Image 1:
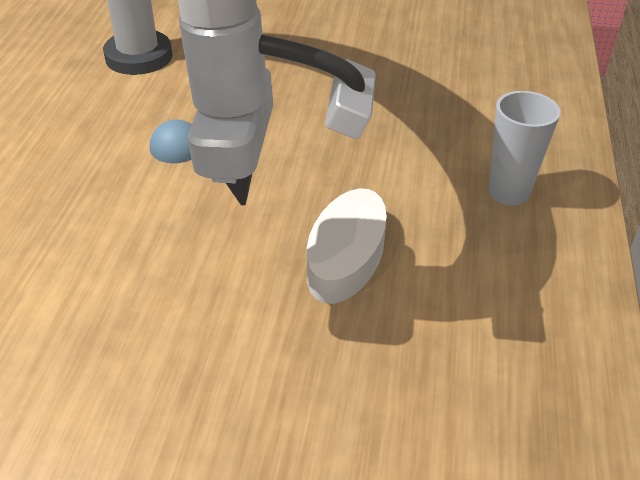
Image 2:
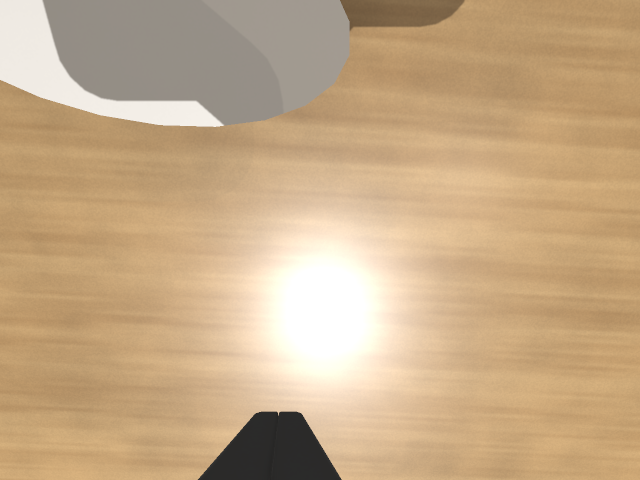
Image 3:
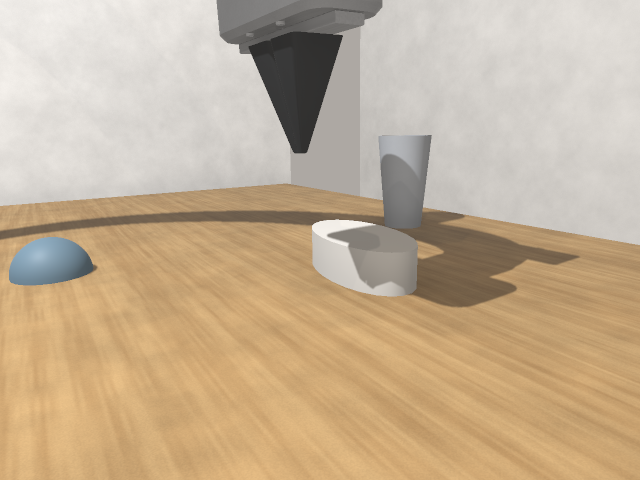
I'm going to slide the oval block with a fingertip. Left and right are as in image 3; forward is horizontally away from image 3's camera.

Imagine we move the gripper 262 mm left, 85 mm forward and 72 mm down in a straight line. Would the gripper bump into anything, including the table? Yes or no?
No
